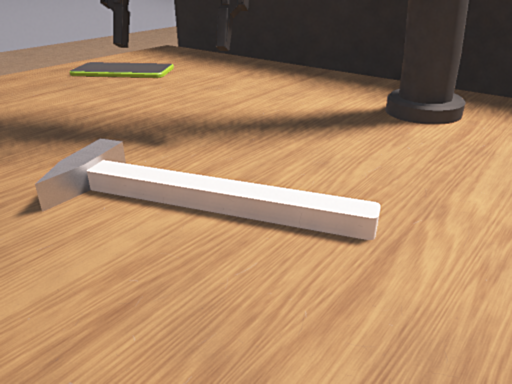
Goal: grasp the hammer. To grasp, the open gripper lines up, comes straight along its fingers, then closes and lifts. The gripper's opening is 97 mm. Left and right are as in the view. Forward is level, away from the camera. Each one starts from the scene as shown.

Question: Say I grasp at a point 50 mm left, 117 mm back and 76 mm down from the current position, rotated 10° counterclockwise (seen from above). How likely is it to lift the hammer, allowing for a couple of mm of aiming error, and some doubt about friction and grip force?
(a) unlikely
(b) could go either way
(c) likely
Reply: a

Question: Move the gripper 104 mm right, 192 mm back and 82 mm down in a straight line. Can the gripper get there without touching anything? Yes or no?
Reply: No

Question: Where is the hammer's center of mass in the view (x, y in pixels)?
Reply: (104, 171)

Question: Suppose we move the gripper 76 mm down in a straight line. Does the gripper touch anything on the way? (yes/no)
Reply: no

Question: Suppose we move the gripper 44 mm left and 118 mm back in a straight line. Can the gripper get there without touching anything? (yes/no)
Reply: yes

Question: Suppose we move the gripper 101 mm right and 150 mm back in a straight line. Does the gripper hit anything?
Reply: No
